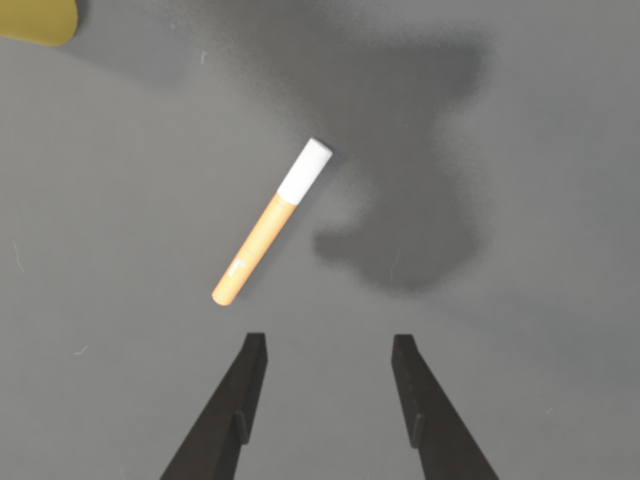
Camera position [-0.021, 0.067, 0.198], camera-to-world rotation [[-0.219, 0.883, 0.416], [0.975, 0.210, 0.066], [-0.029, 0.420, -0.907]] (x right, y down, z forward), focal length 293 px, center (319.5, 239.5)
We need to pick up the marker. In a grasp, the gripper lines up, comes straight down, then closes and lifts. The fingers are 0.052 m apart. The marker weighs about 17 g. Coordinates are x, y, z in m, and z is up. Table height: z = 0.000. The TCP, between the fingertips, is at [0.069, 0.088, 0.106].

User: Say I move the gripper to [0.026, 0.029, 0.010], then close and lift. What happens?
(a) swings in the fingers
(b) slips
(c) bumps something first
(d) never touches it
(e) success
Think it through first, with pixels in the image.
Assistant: Open fingertips: [215, 169] and [295, 168]
Their height above the table: 0.010 m
Way in: a finger hits the marker at [298, 183].
Answer: c

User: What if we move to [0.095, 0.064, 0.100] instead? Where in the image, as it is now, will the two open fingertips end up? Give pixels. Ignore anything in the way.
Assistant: [210, 368] and [321, 370]

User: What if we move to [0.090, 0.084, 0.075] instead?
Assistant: [264, 331] and [361, 332]

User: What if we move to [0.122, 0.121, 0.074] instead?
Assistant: [319, 382] and [406, 383]

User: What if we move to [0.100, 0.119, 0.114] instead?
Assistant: [321, 423] and [439, 426]
